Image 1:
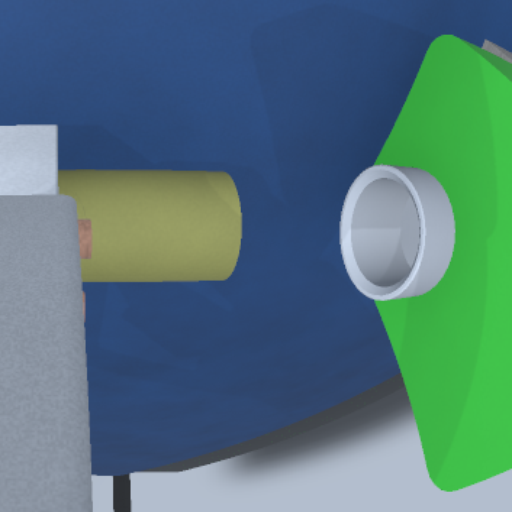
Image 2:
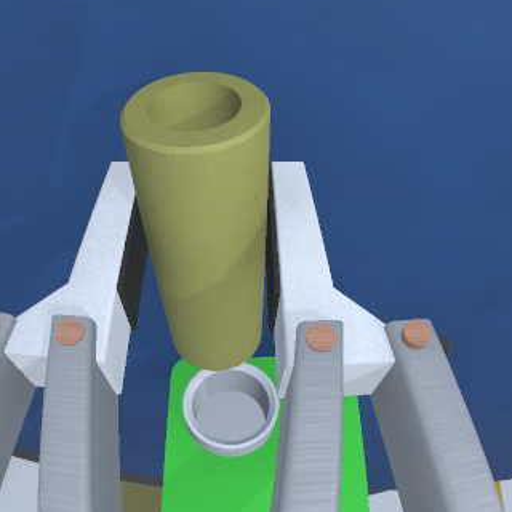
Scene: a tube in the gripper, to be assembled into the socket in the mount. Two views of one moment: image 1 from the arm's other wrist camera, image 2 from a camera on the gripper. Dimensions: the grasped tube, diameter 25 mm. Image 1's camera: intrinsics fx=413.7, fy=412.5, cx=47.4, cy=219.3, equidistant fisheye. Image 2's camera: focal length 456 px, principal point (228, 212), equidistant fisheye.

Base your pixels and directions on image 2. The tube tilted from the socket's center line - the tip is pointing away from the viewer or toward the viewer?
toward
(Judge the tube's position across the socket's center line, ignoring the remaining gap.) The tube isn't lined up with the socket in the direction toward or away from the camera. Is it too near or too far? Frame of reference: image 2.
Too far
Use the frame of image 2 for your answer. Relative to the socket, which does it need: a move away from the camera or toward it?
toward
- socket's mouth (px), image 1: (377, 232)
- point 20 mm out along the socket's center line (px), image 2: (230, 381)
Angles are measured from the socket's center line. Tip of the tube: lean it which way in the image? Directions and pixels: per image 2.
Left
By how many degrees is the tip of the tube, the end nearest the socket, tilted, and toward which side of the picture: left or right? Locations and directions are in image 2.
2° to the right
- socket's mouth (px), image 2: (230, 402)
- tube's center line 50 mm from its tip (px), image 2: (203, 200)
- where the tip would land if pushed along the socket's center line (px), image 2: (219, 387)
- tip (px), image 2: (216, 330)
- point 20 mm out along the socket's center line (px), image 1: (318, 233)
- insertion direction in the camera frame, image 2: [0.00, 0.69, 0.73]
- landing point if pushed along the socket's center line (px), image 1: (360, 225)
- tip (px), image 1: (221, 225)
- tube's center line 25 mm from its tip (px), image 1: (114, 225)
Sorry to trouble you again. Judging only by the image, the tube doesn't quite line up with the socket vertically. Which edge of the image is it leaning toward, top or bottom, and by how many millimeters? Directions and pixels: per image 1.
Top, 2 mm
